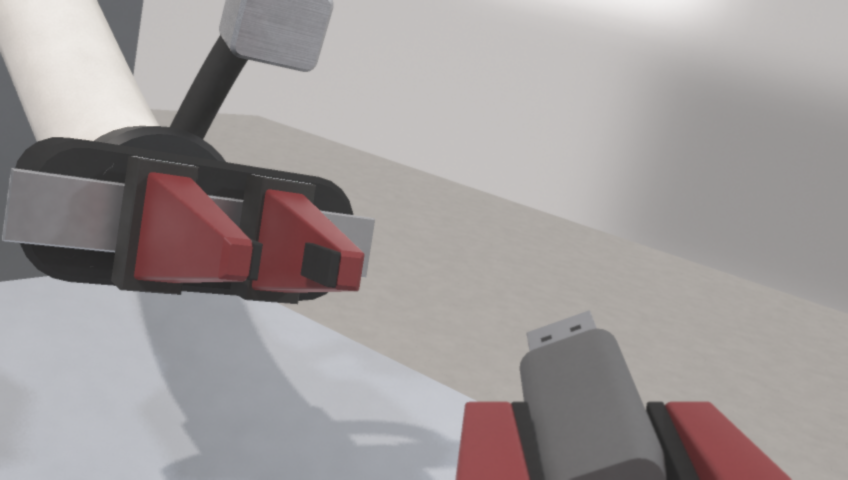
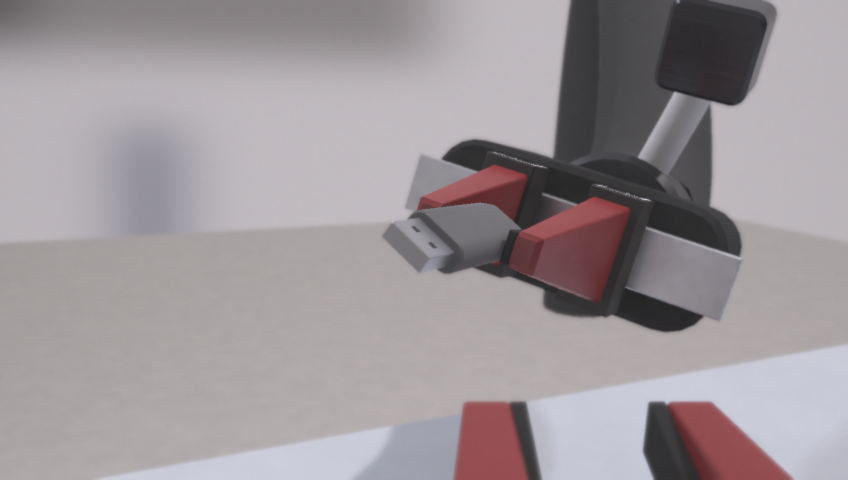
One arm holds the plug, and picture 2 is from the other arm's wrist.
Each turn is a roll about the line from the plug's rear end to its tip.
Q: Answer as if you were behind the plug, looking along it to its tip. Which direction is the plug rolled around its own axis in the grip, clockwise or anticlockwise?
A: anticlockwise
